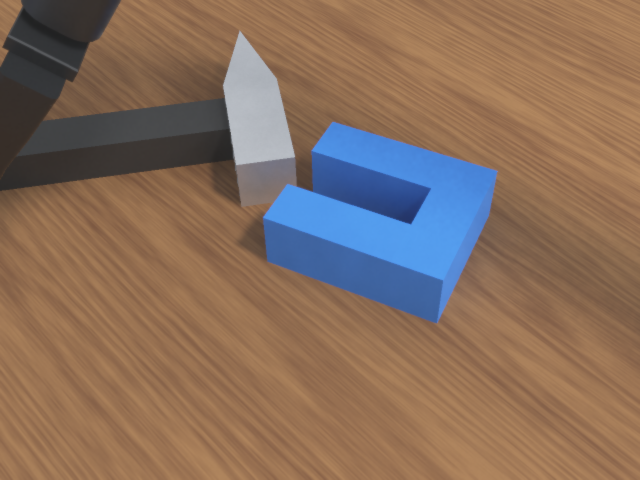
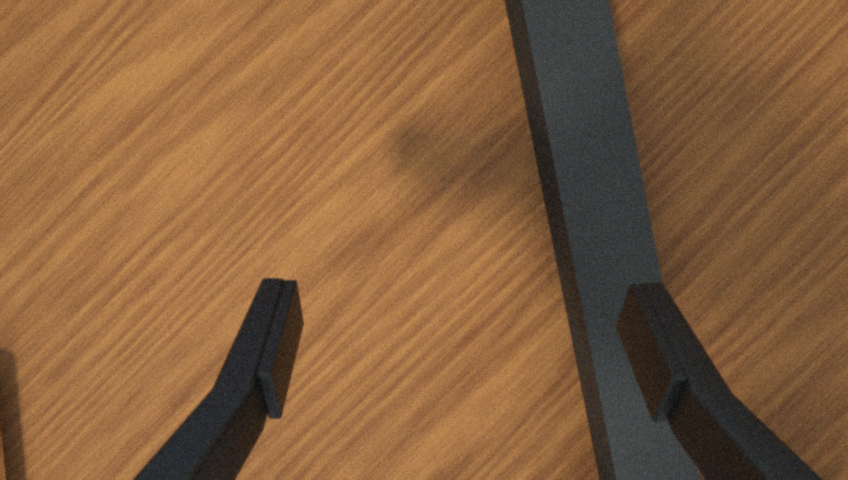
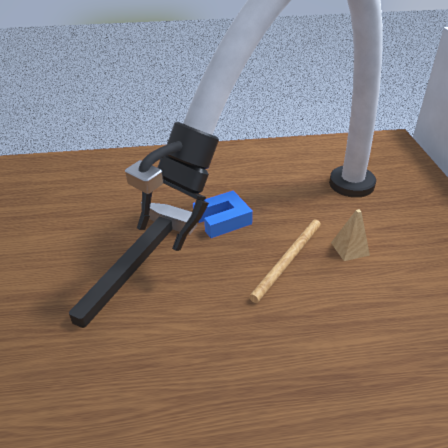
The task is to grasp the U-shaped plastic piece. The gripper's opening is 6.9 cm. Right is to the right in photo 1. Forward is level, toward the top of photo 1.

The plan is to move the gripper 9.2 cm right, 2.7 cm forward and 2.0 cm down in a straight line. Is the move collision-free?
Yes
